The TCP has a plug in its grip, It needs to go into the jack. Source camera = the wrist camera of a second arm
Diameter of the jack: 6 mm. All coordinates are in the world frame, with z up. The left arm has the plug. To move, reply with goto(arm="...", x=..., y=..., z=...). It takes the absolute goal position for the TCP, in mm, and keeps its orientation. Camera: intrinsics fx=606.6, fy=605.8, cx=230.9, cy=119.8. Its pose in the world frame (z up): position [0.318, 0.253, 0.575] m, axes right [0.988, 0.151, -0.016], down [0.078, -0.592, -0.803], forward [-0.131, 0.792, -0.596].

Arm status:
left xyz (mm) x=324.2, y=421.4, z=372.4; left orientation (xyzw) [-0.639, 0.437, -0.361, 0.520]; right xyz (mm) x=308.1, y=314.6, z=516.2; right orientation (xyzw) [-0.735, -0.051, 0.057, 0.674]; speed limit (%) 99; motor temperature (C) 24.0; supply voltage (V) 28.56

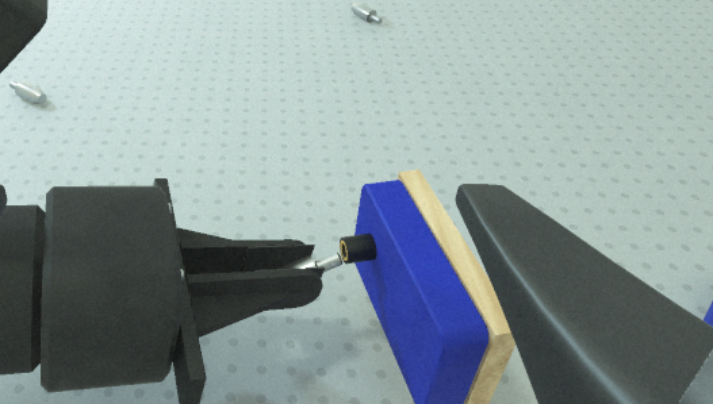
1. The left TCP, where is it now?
x=324.2, y=421.4, z=372.4

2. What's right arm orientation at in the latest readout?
[-0.735, -0.051, 0.057, 0.674]

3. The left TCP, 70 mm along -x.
goto(arm="left", x=254.2, y=421.4, z=372.4)
